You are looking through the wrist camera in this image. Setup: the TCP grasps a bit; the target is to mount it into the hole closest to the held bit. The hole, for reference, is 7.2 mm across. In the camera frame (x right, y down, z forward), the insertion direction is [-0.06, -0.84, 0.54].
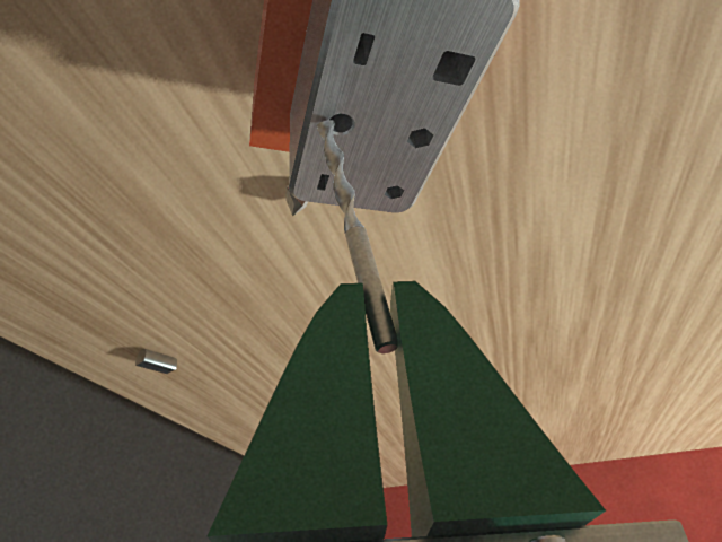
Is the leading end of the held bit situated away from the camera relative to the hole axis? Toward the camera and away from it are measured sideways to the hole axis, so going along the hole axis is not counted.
no
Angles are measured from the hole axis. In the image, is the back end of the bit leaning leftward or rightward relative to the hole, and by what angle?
Rightward, 9°
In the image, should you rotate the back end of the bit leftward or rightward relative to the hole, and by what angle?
Leftward, 9°
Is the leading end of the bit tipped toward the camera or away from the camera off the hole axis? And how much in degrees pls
0°
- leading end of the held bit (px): (325, 124)
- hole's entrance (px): (340, 124)
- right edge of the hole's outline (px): (352, 124)
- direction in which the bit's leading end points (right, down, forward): [-0.22, -0.82, 0.53]
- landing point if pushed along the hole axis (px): (325, 120)
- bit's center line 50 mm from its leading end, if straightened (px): (330, 266)
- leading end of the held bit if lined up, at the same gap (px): (340, 128)
